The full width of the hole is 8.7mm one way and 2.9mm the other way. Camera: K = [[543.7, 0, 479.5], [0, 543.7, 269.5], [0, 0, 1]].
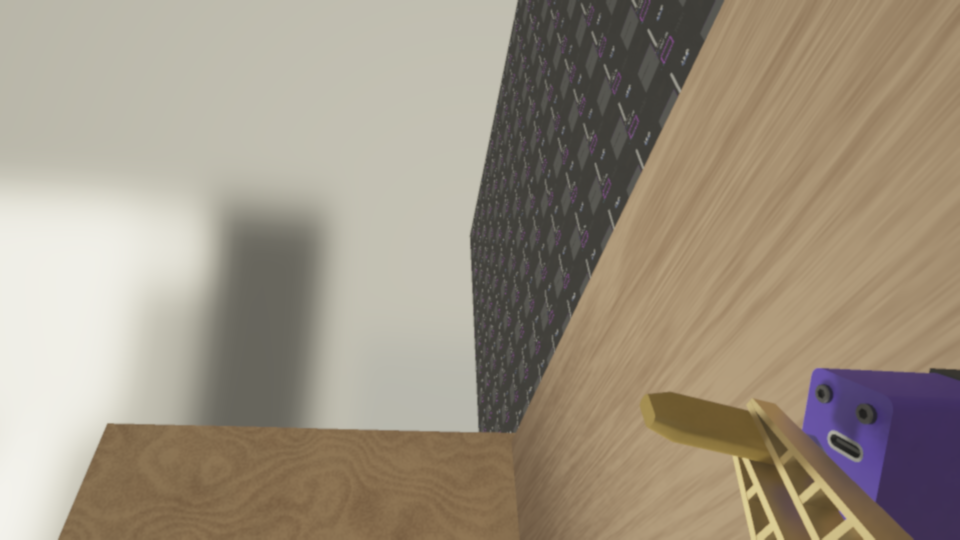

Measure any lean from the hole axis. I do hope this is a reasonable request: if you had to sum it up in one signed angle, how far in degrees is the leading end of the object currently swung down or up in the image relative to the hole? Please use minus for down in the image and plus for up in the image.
-10°

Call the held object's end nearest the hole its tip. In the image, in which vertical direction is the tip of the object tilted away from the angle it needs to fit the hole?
Down

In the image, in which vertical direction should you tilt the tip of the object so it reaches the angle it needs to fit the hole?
Up

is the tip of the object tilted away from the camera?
yes

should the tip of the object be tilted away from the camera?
no

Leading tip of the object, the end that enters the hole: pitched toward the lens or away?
Away

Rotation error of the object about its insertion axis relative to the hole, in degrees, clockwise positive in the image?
+27

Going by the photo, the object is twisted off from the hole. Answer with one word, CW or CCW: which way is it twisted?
CW

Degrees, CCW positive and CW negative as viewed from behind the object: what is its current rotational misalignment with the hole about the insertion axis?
-27°

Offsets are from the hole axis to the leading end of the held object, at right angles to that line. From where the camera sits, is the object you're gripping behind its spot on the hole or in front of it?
Behind

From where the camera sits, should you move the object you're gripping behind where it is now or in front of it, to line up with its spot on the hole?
In front

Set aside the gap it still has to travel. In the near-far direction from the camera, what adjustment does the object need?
Move it nearer the camera.

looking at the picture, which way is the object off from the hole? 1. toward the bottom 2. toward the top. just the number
1

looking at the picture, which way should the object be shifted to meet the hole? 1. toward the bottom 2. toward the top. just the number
2
